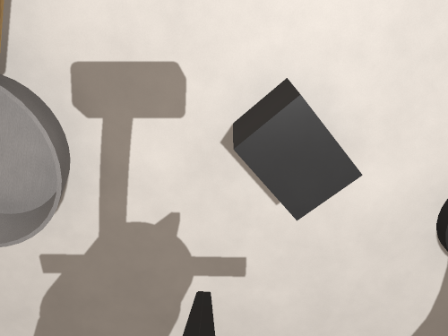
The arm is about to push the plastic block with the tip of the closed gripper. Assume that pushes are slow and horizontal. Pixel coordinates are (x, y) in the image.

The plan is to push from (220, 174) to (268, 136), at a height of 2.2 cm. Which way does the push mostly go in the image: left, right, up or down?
right

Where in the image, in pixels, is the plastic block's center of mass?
(291, 146)

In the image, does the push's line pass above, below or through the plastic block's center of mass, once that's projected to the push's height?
Above it

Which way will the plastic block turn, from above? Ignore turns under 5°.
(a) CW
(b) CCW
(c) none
a
